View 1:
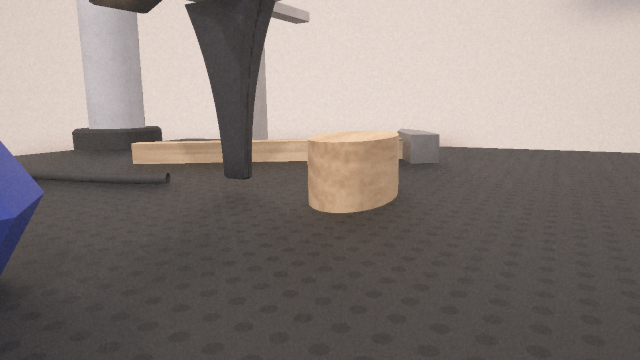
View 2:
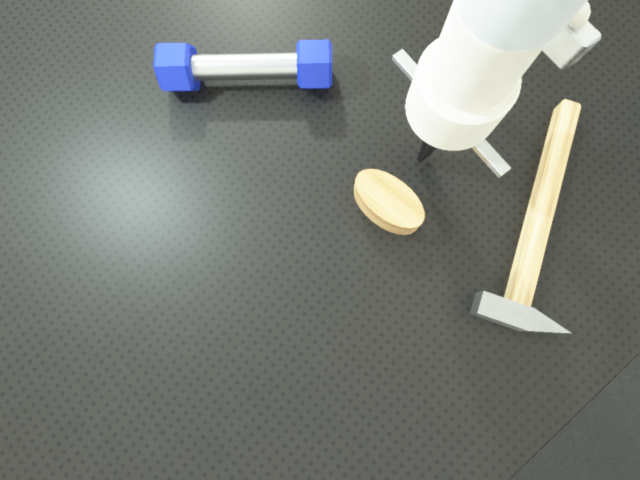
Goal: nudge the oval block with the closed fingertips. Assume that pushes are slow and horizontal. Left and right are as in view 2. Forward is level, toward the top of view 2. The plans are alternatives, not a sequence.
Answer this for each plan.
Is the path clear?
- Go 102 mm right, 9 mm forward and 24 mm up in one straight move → Yes
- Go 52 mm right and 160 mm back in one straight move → No
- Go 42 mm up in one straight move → Yes
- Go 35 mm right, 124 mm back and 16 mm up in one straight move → Yes
